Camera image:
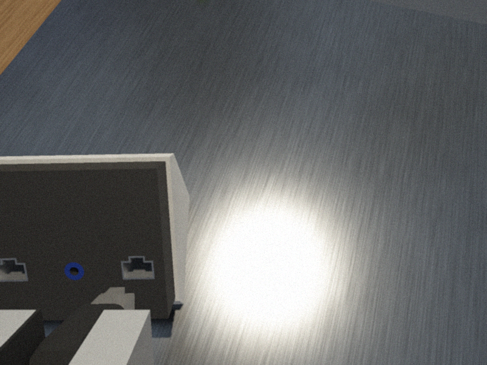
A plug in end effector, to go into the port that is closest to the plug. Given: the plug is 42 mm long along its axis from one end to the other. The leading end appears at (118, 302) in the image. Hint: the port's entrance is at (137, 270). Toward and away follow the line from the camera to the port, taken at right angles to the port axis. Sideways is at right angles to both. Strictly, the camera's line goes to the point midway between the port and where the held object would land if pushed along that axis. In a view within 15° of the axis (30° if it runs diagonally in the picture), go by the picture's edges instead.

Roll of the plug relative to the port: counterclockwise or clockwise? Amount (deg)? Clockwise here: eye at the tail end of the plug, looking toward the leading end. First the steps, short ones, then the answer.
Across its leading end, its midline runs from (101, 302) to (134, 302)
Matched to the port, that would run from (101, 302) to (134, 301)
So it's rolled about 1° clockwise
Answer: Clockwise, 1°
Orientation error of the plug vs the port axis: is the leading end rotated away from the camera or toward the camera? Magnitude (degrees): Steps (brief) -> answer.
If it were straight, the plug would be seen about 37° from end-on
It's seen about 28° from end-on
Its tail end leans 37 - 28 = 9° toward the camera, so its leading end points away from the camera
Answer: Away, 9°
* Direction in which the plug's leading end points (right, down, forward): [-0.02, -0.05, 1.00]
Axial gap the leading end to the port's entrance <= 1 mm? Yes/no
No
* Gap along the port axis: 23.6 mm
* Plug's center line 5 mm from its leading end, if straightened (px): (113, 310)
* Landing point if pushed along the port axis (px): (137, 270)
